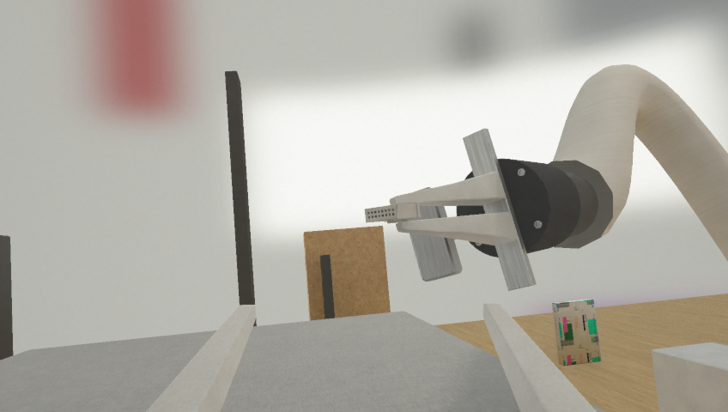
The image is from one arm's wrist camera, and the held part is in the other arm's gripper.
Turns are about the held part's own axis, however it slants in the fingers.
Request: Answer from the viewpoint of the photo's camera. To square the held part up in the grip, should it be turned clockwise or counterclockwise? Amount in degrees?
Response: 10.7° counterclockwise
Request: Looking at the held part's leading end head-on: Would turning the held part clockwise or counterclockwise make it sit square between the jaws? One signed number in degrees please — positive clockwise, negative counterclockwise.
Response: -10.7
